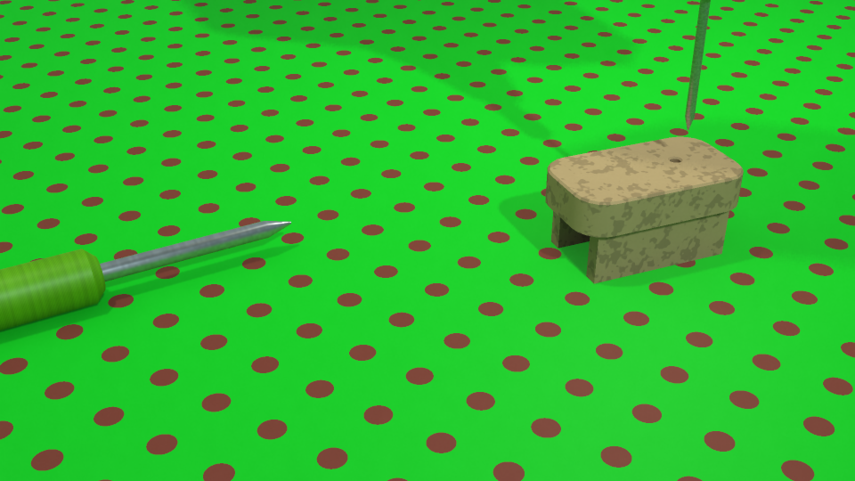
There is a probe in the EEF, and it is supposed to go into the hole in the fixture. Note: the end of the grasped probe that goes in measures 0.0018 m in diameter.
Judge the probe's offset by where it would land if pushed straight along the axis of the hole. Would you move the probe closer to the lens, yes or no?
Yes

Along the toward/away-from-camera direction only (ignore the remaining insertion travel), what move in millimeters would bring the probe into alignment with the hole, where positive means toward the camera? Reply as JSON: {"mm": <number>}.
{"mm": 1}

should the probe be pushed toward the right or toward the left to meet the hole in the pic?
toward the left

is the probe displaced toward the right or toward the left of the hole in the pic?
toward the right

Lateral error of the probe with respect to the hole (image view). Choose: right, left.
Right
